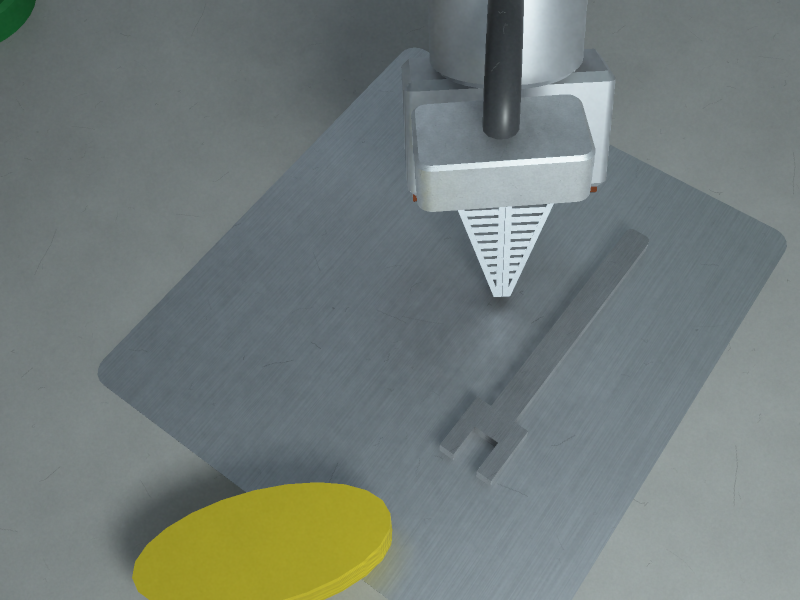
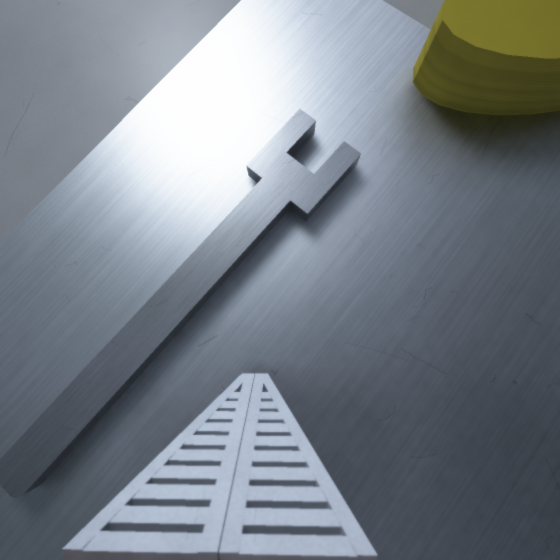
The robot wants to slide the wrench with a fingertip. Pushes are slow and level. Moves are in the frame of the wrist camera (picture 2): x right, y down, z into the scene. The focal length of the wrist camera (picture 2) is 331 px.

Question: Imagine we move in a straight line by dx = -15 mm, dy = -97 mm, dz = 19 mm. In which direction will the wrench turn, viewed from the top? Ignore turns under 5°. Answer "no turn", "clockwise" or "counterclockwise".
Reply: counterclockwise

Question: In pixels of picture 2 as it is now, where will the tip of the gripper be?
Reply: [221, 125]

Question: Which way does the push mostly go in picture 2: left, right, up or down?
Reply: up

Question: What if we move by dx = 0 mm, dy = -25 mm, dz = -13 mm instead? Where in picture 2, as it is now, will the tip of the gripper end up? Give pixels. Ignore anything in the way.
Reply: [252, 325]

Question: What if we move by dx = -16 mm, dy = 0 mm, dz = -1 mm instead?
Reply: [206, 396]

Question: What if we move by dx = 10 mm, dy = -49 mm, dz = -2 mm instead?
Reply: [286, 244]
